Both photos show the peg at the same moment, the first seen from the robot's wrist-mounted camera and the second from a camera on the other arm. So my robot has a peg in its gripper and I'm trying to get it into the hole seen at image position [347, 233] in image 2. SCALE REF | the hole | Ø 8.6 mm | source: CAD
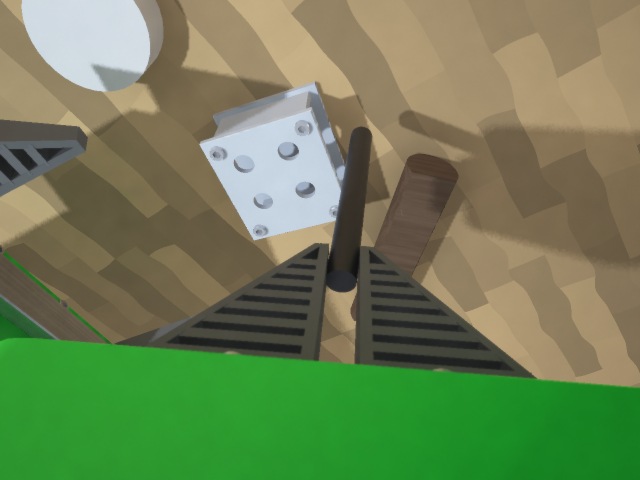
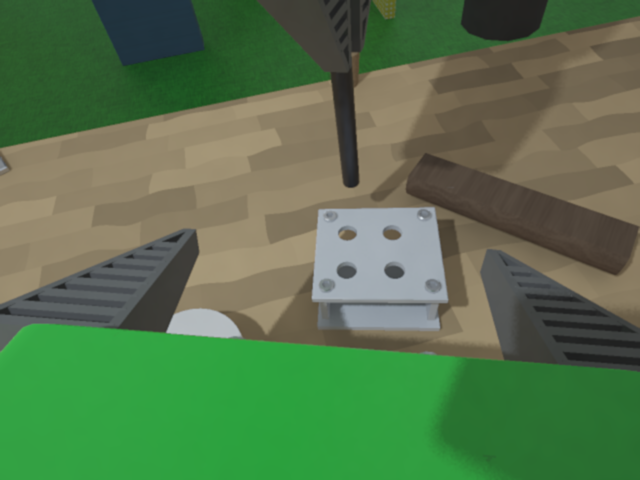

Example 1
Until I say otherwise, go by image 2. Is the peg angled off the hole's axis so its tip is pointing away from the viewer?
Yes
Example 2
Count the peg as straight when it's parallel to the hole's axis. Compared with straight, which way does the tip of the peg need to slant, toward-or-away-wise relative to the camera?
Toward the camera
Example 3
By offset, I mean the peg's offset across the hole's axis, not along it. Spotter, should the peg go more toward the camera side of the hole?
Yes
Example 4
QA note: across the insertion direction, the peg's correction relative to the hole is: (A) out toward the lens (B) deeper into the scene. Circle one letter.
A
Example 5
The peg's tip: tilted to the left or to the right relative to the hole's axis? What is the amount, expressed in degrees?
Right, 1.9°
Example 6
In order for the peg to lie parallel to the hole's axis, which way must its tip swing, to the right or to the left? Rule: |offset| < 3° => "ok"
ok
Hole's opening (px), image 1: [288, 151]
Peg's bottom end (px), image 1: [361, 136]
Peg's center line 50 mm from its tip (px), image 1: [350, 215]
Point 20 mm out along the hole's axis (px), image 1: [283, 179]
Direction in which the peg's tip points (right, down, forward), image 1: [0.13, -0.65, 0.75]
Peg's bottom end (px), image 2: [351, 181]
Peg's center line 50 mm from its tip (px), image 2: [343, 96]
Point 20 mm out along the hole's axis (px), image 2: [345, 202]
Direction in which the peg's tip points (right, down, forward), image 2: [0.12, 0.55, 0.83]
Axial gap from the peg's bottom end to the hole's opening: 2.2 mm
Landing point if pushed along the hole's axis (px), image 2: [351, 184]
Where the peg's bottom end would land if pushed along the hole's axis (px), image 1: [361, 133]
